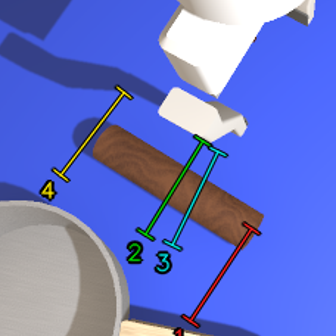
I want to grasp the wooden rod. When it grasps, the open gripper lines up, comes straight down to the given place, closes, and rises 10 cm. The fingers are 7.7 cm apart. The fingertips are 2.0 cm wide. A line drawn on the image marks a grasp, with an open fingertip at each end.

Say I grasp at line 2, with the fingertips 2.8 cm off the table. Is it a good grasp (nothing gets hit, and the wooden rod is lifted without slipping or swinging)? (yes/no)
no
